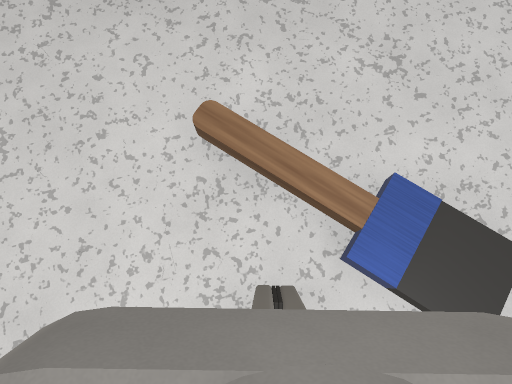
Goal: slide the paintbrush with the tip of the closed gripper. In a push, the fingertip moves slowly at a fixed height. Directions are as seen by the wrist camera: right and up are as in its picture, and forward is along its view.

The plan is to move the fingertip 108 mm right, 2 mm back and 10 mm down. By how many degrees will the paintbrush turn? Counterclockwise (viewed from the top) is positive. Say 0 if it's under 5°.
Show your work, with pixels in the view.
The push goes from (275, 303) to (509, 326).
In the view, it goes mostly right.
The center of mass is at (371, 218).
The push's line passes below the center of mass.
Pushing right, below the center of mass, turns it counterclockwise.
Answer: 11

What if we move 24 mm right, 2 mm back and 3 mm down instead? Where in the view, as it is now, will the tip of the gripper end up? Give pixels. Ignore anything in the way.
(328, 311)

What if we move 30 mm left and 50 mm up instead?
(210, 197)

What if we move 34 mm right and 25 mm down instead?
(347, 357)
